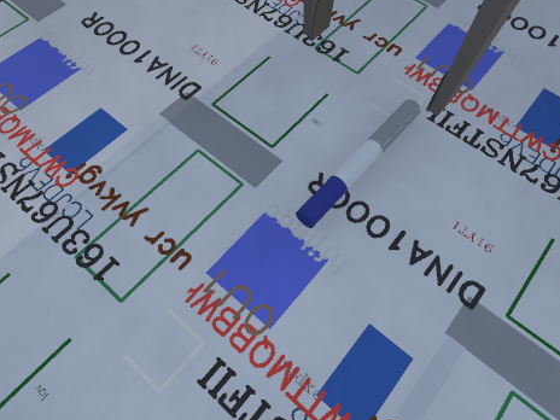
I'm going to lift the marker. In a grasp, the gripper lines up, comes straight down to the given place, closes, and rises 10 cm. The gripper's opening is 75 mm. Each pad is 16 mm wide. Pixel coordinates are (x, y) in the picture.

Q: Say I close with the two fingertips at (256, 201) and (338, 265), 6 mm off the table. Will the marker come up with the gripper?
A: No.
